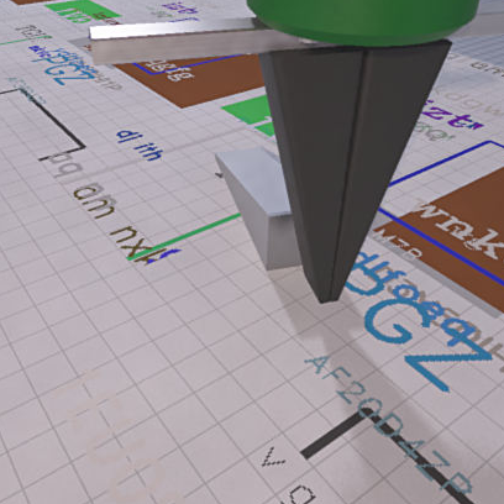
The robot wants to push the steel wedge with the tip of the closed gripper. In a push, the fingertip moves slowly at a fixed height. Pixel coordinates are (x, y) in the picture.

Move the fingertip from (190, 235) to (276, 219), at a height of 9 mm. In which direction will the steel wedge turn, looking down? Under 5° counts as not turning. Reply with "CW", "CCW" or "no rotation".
CCW
